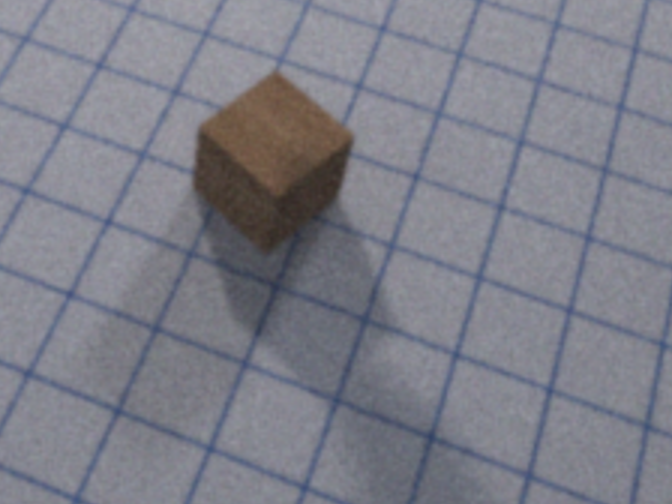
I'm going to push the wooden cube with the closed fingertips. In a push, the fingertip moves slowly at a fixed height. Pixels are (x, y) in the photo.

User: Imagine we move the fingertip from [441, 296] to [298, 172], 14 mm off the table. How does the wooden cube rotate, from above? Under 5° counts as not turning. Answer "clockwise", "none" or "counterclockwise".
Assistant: none
